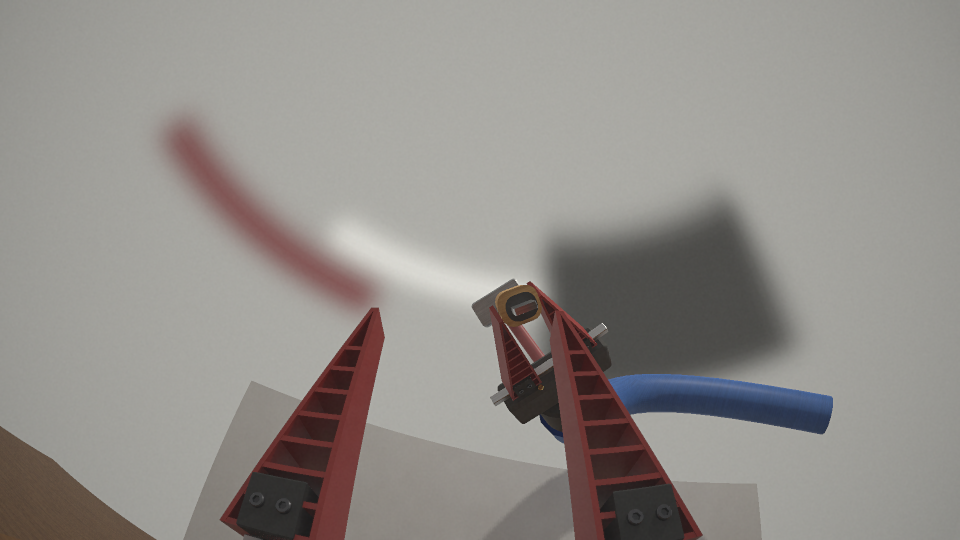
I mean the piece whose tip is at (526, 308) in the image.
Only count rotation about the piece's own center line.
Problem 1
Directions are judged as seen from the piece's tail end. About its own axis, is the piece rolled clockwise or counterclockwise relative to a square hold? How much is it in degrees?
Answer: Counterclockwise, 12.4°
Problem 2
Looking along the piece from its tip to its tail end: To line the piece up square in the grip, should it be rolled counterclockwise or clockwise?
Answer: Counterclockwise
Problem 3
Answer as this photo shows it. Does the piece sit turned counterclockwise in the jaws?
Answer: No
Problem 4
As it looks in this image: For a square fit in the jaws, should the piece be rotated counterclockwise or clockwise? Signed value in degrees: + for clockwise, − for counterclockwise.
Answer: -12.4
